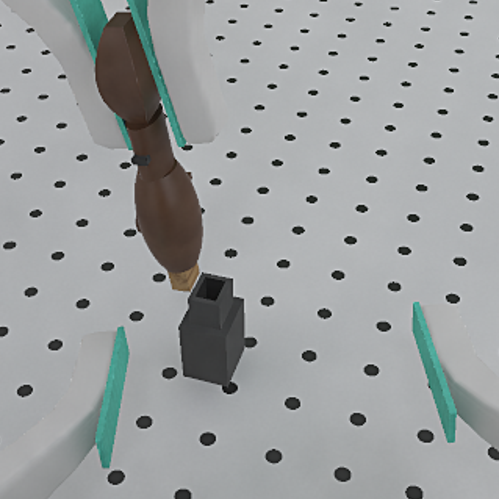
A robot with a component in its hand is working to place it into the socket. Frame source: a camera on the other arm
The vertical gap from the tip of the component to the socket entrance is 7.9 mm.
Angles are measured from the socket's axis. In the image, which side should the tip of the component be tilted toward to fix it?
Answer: Left

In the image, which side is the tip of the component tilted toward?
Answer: Right

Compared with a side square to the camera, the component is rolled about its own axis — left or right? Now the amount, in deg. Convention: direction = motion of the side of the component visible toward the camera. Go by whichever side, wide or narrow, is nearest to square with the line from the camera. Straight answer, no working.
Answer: left, 30.6°

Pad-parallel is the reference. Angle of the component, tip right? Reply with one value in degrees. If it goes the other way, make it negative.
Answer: -8.4

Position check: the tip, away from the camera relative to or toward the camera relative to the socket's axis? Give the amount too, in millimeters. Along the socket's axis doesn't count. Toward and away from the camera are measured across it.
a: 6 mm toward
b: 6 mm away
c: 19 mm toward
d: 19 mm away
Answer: a

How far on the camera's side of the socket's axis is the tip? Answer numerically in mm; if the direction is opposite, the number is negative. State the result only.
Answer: +6
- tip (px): (186, 281)
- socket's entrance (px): (210, 288)
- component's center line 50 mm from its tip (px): (134, 76)
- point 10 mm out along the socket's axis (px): (208, 255)
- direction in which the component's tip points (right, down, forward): [0.13, 0.71, 0.69]
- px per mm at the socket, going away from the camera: 3.0
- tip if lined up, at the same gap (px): (209, 262)
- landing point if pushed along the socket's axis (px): (188, 307)
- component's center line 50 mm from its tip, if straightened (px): (168, 70)
